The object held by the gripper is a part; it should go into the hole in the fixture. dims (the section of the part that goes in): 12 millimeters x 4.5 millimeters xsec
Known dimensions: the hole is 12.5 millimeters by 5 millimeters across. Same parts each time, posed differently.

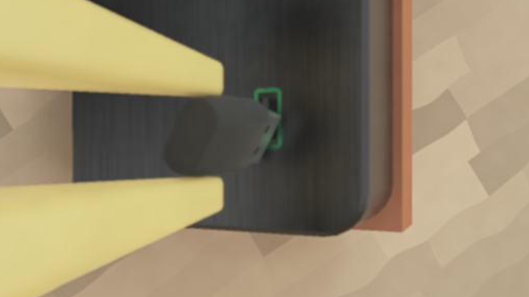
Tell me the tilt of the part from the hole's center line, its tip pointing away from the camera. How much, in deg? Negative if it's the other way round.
0.0
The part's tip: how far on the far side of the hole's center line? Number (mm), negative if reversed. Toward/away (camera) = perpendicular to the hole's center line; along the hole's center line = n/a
0
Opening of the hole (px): [267, 118]

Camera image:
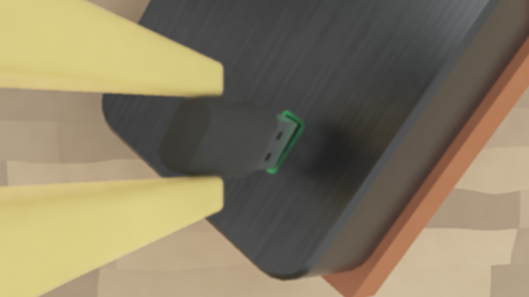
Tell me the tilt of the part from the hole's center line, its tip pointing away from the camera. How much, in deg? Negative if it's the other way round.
+2.9
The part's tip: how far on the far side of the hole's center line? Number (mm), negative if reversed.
0
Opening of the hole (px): [279, 142]

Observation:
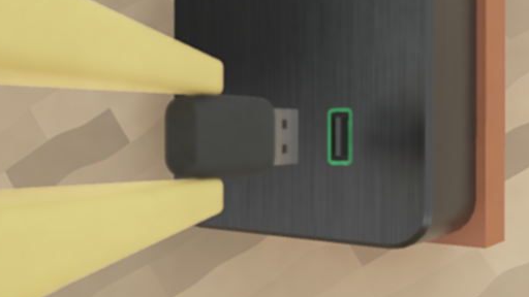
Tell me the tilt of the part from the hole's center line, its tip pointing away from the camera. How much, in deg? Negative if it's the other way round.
0.0
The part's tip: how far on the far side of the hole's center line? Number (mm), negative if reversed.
0
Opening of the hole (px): [339, 136]

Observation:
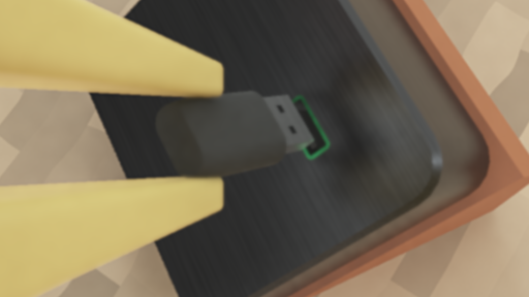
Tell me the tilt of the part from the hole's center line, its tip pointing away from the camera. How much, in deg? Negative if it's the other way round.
-2.7
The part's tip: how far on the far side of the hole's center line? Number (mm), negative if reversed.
+1
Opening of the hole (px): [305, 127]

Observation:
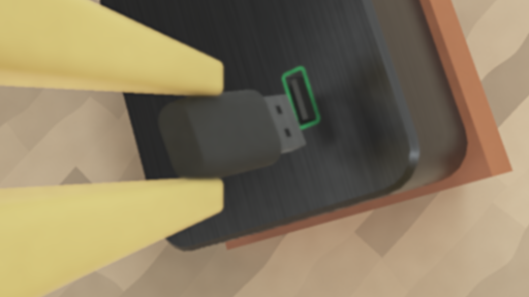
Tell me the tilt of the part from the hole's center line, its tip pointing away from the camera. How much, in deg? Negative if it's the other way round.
+0.1
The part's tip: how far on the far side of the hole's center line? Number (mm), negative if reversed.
-2
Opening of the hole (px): [300, 97]

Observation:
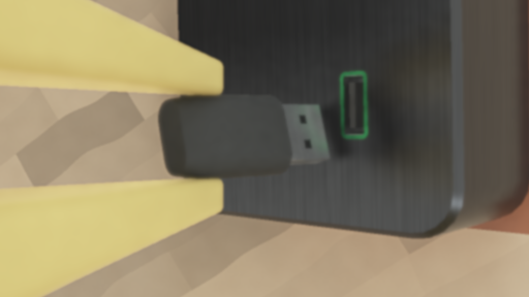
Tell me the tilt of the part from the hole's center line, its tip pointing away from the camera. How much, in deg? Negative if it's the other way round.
-7.9
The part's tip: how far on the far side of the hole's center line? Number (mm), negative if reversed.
+7
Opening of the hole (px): [353, 105]
